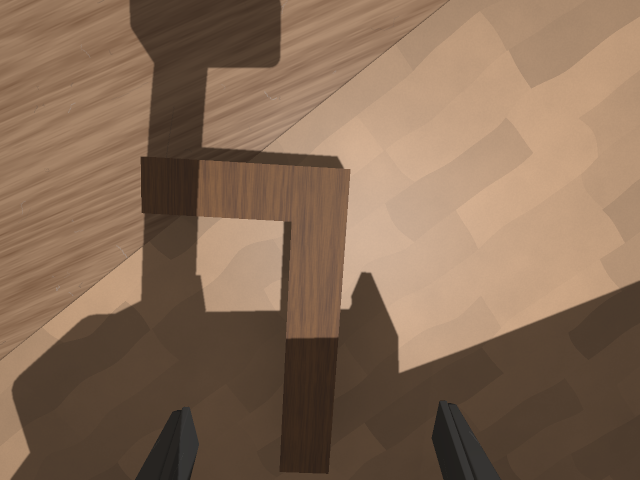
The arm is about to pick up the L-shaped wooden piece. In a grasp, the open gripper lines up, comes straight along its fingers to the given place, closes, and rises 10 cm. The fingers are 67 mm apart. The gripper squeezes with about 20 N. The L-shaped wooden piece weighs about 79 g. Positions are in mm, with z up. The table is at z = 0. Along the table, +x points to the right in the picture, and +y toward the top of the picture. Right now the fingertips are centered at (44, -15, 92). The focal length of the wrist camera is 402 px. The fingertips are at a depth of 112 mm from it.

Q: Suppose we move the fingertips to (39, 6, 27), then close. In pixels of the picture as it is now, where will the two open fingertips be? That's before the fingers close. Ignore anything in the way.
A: (223, 286) and (379, 283)

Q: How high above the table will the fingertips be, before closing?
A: 27 mm

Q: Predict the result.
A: It's held firmly, and lifts cleanly.
